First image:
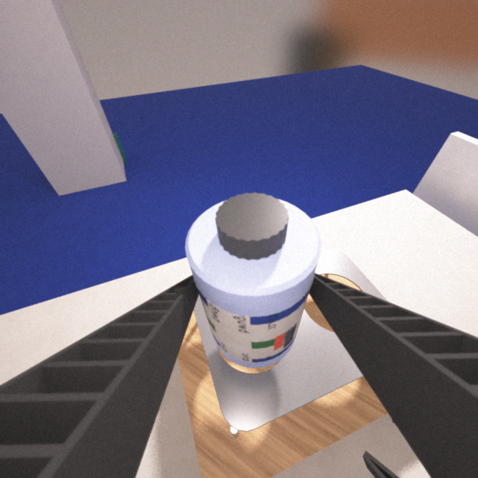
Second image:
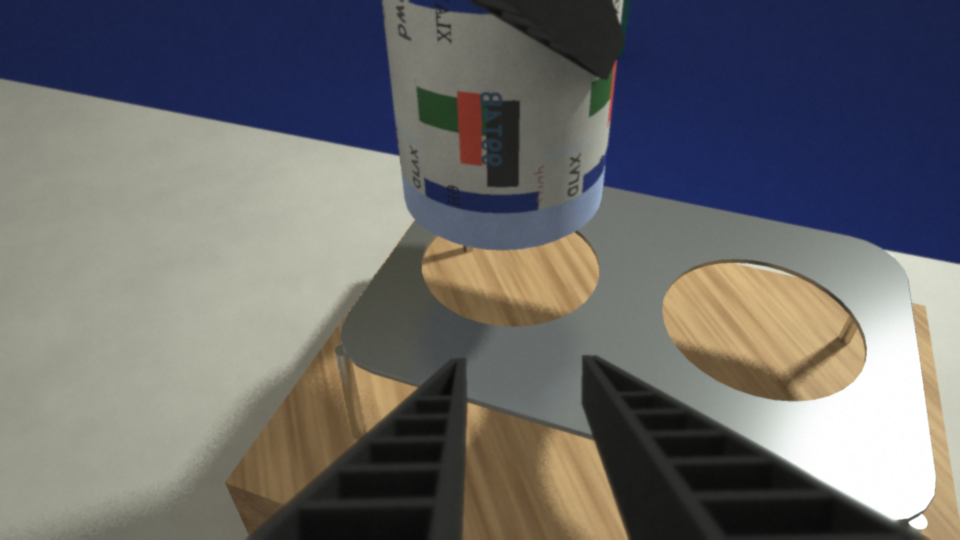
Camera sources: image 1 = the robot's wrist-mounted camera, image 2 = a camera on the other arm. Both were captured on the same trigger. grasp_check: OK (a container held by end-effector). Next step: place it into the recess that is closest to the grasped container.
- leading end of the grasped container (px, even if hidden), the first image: (253, 323)
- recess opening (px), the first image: (251, 333)
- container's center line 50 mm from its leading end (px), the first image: (253, 288)
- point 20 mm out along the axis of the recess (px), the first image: (252, 323)
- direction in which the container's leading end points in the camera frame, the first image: [0.06, 0.68, 0.73]
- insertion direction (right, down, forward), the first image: [0.02, 0.68, 0.74]
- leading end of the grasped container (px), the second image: (502, 194)
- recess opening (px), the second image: (510, 262)
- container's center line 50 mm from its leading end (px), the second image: (502, 44)
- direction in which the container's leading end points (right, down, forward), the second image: [0.02, 0.77, 0.64]
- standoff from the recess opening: 34.1 mm
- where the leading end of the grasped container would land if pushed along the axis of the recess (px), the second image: (500, 271)
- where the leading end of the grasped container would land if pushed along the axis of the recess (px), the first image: (252, 340)

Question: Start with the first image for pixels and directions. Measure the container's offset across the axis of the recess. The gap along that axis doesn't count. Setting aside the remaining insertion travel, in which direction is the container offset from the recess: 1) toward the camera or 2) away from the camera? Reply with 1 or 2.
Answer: 1

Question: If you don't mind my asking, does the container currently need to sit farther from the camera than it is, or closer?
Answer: farther

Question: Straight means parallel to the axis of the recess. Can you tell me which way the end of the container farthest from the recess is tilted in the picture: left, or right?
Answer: Left

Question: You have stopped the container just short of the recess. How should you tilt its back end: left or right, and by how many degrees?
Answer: Right, 2°
